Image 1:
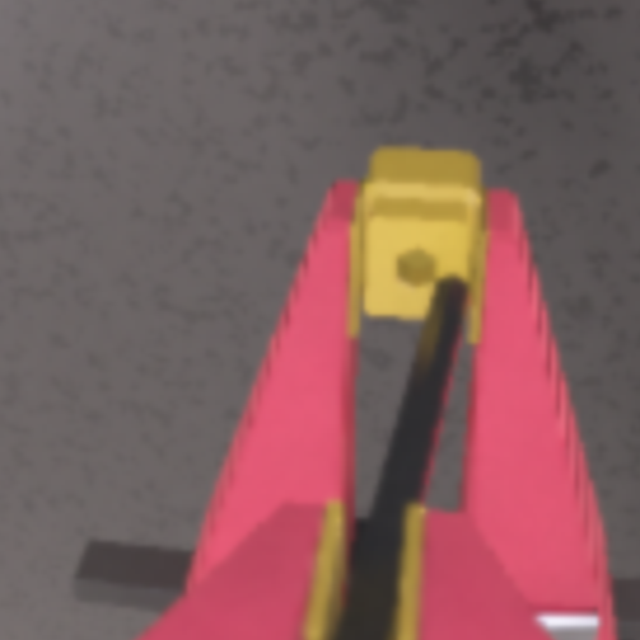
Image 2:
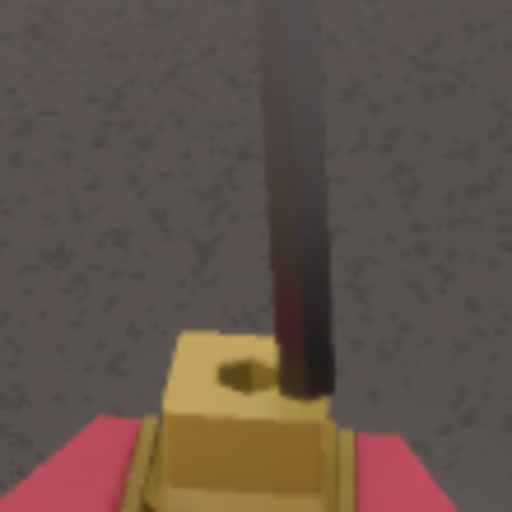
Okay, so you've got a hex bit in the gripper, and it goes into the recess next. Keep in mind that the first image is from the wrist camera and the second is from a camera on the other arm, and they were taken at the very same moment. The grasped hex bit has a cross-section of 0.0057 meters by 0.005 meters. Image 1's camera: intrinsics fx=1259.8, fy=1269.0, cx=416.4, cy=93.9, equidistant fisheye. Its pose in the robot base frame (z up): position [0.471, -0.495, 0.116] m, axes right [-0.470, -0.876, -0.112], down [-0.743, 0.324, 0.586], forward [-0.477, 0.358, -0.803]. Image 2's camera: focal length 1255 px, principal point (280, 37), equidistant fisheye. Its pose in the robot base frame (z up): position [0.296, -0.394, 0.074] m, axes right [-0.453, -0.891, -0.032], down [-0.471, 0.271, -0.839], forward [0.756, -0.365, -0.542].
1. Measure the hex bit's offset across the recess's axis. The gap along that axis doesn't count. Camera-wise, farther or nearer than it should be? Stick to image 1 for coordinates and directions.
Farther

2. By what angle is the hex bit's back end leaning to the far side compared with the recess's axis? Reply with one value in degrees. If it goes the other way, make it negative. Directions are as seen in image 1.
0

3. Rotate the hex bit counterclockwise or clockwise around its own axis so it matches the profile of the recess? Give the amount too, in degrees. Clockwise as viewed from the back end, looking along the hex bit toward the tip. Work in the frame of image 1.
Hard to tell from this view: probably between 19° clockwise and 12° counterclockwise. I'd look again from closer, or from another side.

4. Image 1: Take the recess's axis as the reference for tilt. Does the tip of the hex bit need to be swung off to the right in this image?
No.

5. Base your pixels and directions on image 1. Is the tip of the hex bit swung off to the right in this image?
Yes.

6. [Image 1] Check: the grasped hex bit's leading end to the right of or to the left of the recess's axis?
right

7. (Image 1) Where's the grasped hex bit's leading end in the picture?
(452, 289)

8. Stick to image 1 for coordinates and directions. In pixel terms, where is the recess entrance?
(416, 269)

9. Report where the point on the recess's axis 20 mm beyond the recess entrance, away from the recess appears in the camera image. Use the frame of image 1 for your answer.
(410, 336)

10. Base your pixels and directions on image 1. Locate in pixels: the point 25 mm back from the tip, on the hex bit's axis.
(431, 376)

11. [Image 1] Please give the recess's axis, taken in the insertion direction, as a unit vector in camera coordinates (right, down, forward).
[0.04, -0.30, 0.95]

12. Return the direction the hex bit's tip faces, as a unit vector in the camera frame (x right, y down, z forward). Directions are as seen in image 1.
[0.13, -0.29, 0.95]

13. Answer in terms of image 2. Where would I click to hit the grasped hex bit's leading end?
(307, 389)

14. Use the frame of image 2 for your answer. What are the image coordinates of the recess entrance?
(249, 374)

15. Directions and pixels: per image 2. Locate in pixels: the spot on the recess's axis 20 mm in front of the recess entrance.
(257, 170)

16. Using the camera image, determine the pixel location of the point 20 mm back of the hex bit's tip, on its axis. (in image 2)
(296, 180)

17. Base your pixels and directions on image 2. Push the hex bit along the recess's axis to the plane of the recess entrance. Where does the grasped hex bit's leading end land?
(307, 392)

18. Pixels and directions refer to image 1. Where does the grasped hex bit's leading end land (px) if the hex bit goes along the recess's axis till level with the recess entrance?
(452, 288)
